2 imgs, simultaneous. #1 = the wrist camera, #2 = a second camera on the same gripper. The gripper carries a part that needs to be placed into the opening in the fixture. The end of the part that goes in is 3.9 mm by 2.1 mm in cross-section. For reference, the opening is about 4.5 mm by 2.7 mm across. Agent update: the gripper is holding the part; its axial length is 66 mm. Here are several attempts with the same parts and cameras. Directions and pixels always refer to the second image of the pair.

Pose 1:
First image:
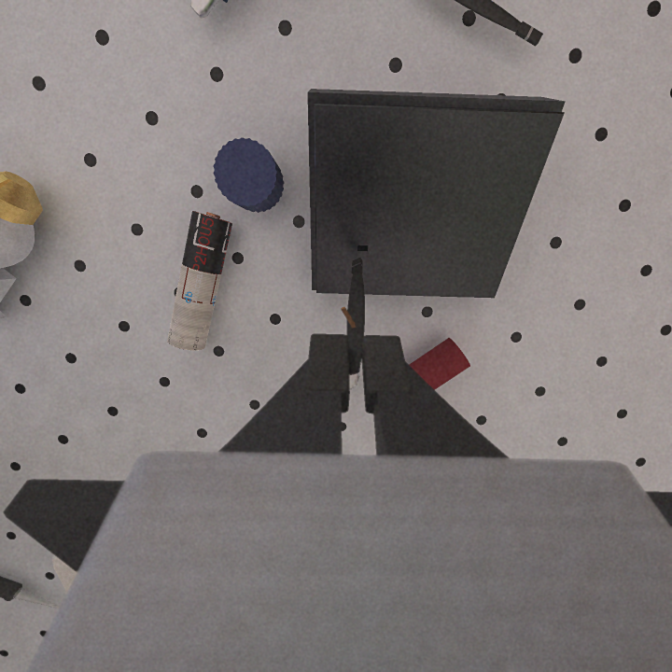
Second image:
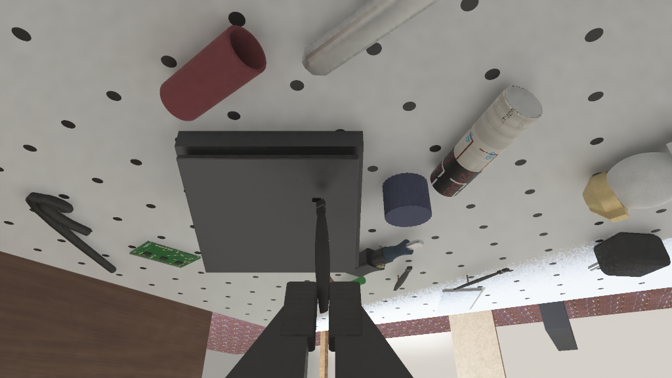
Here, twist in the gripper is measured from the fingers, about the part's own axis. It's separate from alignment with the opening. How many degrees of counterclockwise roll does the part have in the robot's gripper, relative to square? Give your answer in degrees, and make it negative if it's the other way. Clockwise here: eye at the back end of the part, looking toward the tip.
29
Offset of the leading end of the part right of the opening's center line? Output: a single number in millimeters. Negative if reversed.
2.1
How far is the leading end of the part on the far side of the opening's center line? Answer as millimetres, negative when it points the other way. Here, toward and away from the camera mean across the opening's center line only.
-3.3
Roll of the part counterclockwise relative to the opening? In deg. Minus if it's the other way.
29
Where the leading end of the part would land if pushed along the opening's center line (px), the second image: [321, 194]

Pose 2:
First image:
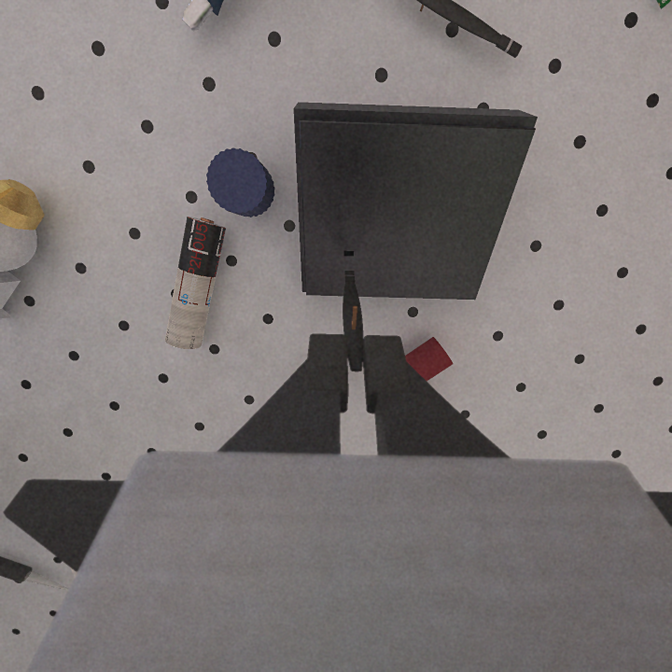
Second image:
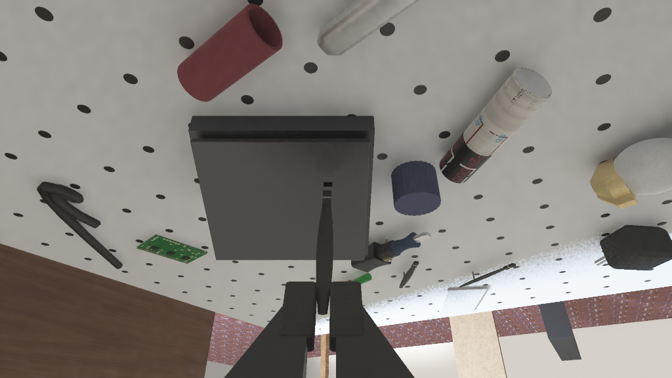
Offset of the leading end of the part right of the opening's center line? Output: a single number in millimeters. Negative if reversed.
-0.2
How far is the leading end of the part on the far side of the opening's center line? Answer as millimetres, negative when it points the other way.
-3.0
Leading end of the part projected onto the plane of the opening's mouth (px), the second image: [327, 179]

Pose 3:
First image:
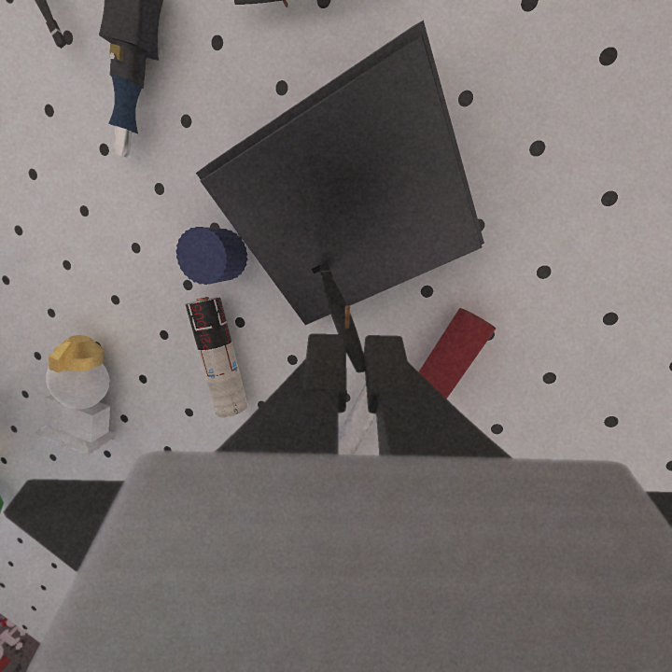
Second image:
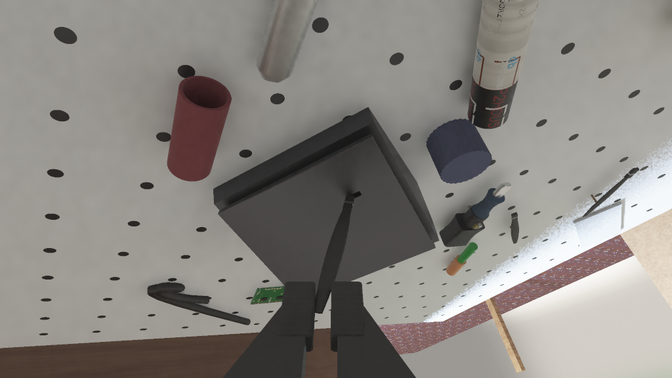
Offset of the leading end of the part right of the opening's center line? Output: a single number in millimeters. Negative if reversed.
-2.9
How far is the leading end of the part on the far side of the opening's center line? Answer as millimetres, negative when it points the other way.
0.8
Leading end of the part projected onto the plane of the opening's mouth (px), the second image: [350, 196]

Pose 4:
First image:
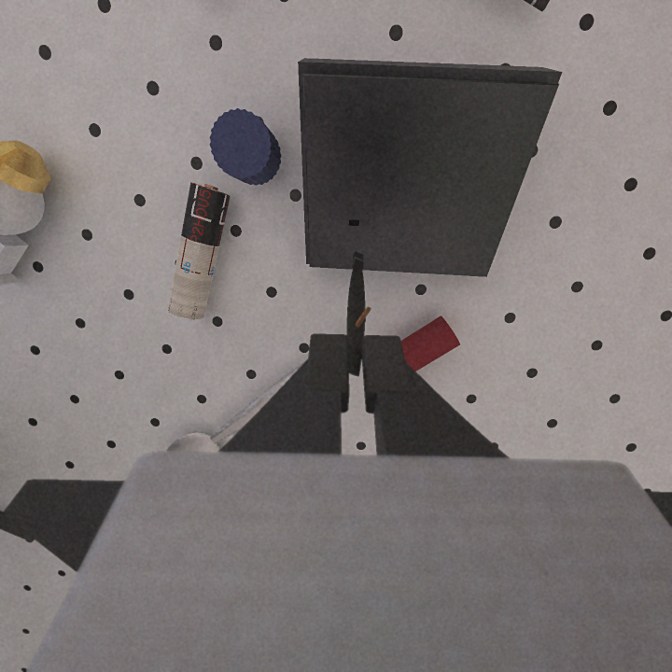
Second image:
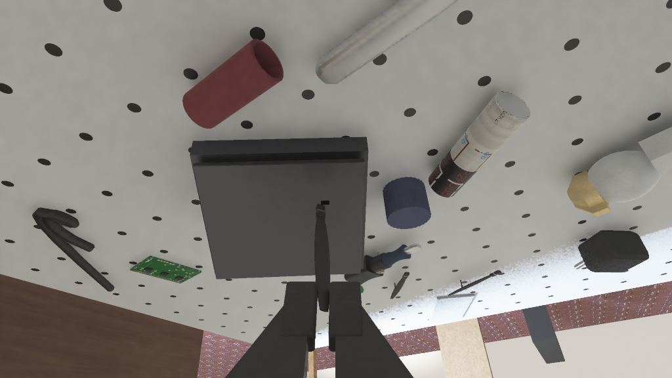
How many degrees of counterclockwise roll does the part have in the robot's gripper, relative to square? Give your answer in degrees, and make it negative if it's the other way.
-23
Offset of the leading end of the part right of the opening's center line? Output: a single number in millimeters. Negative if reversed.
-2.5
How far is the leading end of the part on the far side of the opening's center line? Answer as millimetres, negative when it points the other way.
-7.2
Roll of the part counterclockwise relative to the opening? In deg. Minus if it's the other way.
-23
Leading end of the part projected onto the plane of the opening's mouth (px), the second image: [319, 191]

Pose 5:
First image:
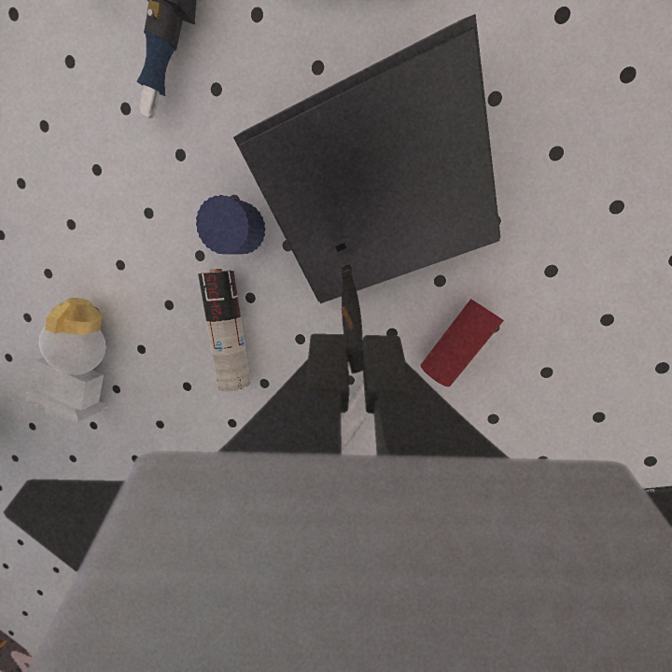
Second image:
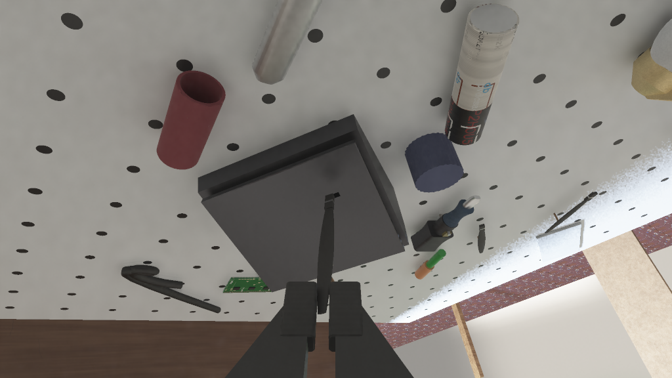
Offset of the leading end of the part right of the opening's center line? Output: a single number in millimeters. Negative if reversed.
-2.7
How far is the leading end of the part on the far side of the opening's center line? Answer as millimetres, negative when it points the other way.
-5.5
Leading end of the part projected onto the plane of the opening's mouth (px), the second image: [330, 186]

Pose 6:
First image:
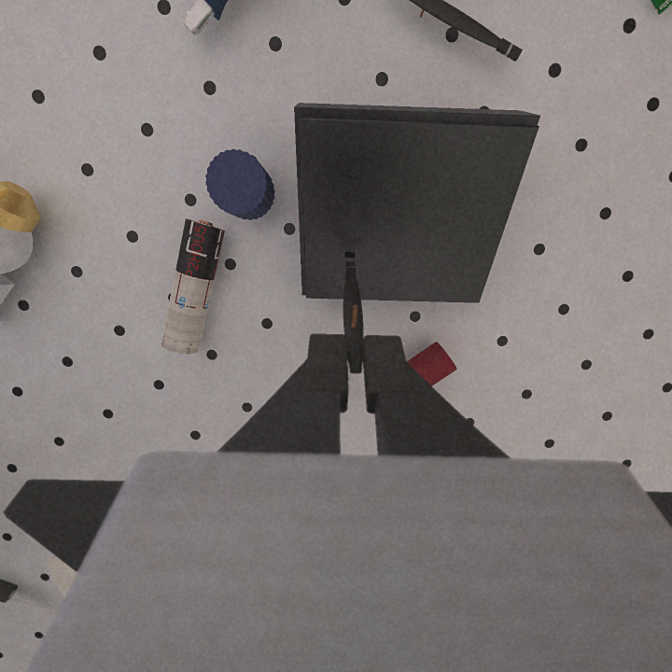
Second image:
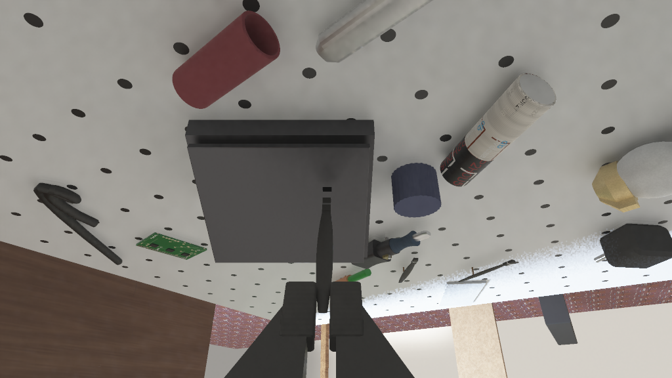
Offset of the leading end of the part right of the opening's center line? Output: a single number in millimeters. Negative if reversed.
0.0
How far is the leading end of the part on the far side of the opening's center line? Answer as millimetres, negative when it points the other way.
0.0
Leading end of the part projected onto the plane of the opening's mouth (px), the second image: [327, 189]
